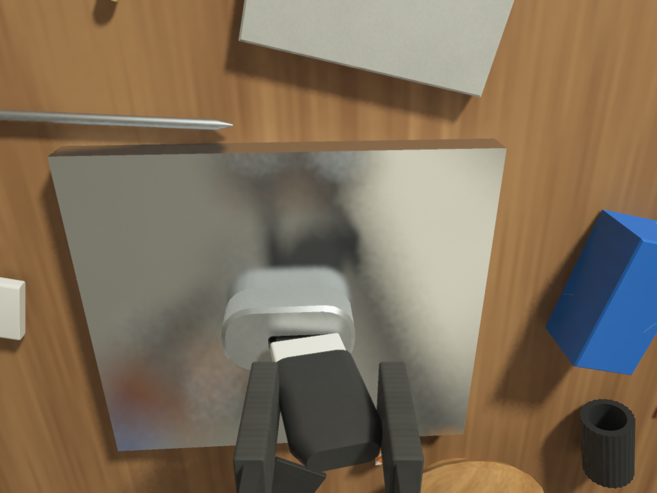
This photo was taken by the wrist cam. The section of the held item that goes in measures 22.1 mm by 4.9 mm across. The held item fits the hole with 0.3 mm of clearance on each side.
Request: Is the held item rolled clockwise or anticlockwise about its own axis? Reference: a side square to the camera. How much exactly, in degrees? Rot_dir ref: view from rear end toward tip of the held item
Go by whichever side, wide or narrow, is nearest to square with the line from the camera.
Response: Clockwise, 14.1 degrees

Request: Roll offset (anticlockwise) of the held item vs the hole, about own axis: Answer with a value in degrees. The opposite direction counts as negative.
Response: 0.0

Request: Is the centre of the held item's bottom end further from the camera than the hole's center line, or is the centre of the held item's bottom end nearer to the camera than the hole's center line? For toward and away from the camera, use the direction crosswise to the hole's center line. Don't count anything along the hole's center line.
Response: Nearer

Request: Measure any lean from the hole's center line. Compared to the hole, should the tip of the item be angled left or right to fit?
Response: Right.

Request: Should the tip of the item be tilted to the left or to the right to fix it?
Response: The tip should be tilted to the right.

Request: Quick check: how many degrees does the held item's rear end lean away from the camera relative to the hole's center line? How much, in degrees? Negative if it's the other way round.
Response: 0.0

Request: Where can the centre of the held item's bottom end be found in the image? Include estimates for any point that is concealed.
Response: [305, 343]

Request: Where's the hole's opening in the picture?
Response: [304, 342]

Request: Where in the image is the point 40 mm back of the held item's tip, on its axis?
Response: [337, 437]

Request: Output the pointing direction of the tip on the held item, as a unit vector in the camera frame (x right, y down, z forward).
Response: [-0.24, -0.43, 0.87]

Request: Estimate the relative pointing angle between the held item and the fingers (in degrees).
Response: 13.8 degrees

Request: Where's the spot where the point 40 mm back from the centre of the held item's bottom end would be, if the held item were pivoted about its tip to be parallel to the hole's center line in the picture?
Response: [309, 441]
